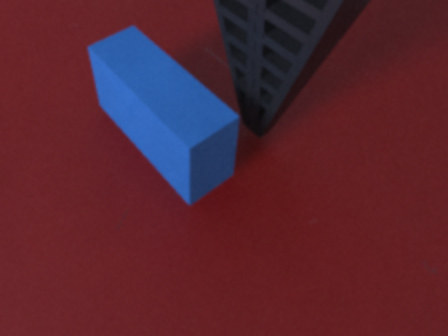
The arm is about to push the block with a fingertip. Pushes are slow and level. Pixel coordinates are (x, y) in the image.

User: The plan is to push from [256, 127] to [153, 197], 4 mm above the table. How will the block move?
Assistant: It slides, and turns clockwise by about 50° (seen from above).
